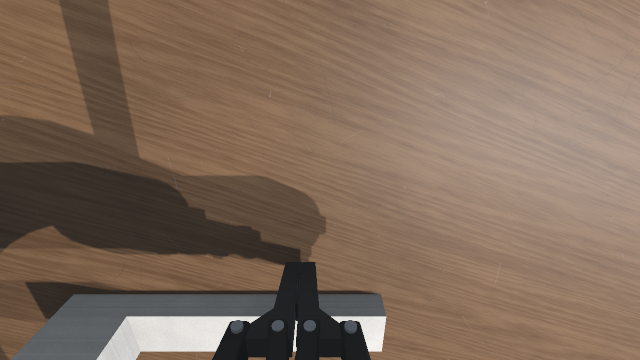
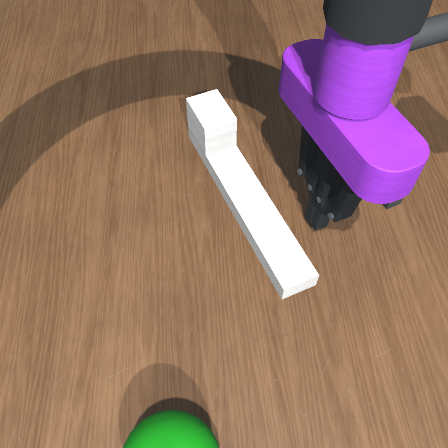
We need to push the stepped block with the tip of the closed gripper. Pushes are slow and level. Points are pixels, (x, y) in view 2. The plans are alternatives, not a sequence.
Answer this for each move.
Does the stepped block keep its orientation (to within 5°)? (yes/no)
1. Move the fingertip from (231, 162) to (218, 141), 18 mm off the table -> yes
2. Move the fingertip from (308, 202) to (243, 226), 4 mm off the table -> no
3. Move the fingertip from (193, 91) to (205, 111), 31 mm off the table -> yes
